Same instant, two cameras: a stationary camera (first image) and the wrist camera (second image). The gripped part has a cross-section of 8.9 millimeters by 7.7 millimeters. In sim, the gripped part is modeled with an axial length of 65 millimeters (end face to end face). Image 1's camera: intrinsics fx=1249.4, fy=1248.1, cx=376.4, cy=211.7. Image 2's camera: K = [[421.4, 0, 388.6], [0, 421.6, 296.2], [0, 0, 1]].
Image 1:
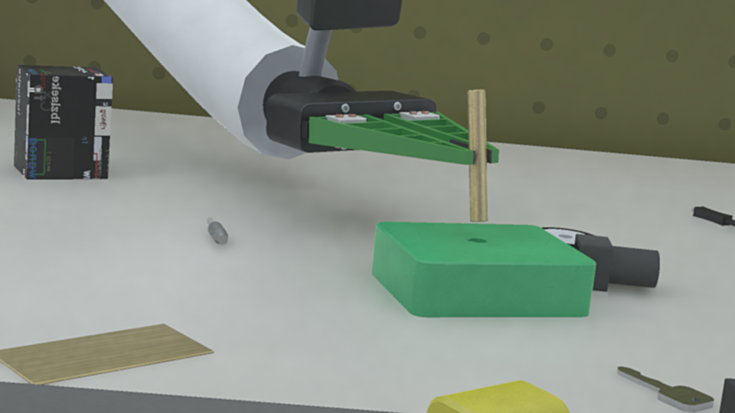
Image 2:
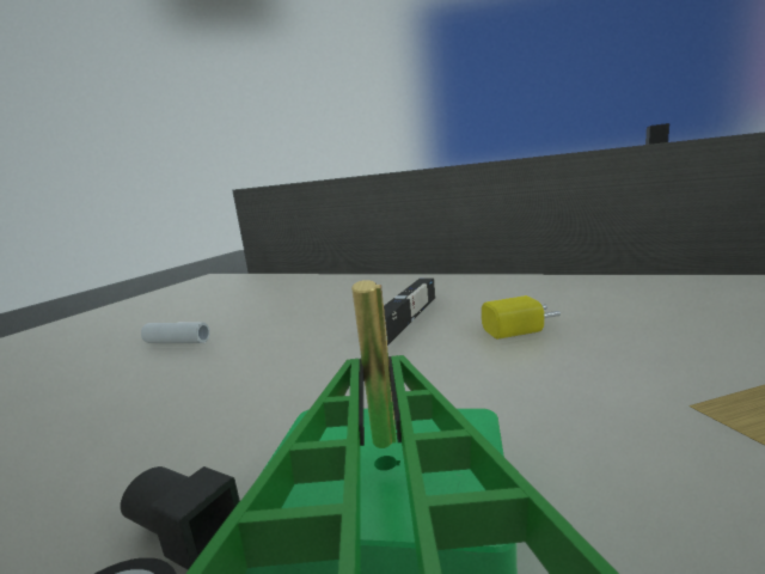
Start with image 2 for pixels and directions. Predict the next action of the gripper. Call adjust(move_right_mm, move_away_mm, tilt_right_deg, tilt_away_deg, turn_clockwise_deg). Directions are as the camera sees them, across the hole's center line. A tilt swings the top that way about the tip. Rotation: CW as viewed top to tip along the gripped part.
adjust(0.1, 0.3, 0, 13, 0)
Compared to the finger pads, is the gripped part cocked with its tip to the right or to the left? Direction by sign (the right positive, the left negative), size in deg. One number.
2
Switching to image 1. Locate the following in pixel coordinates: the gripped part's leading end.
(480, 221)
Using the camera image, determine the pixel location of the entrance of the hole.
(478, 240)
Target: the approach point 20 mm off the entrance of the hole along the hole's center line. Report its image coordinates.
(482, 201)
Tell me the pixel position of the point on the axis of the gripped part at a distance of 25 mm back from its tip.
(479, 171)
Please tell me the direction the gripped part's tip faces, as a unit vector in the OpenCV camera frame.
[0.02, 1.00, 0.03]
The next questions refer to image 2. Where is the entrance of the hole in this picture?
(385, 462)
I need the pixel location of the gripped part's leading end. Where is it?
(382, 441)
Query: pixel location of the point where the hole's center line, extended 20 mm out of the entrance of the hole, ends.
(379, 416)
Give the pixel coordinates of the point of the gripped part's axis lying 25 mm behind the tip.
(376, 389)
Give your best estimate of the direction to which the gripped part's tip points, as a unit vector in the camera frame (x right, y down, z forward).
[0.08, 0.87, 0.48]
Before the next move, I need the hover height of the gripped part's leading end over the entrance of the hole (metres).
0.0098
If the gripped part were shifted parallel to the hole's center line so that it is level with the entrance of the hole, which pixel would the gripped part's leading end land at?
(385, 463)
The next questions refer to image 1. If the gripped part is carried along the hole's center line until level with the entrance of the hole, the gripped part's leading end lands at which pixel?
(478, 240)
